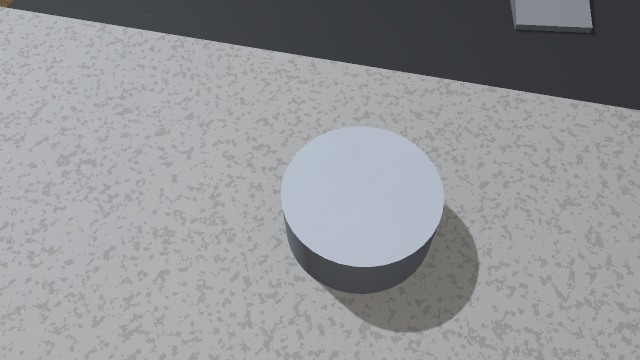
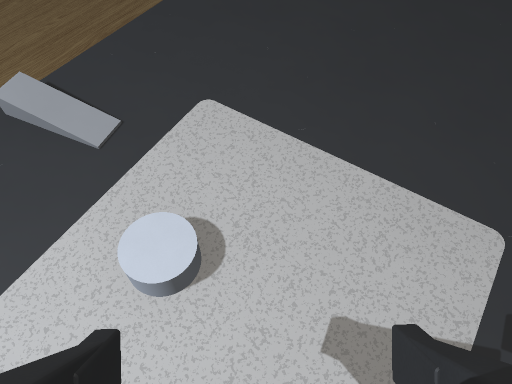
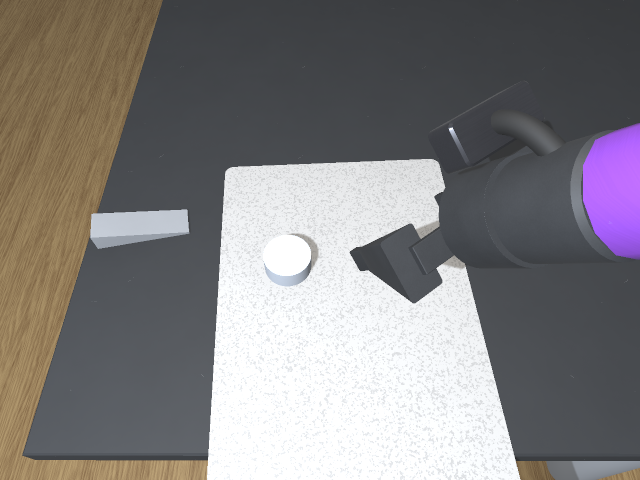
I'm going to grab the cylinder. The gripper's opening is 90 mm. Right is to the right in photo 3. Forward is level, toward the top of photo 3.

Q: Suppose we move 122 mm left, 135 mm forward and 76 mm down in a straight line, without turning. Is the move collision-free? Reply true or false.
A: true
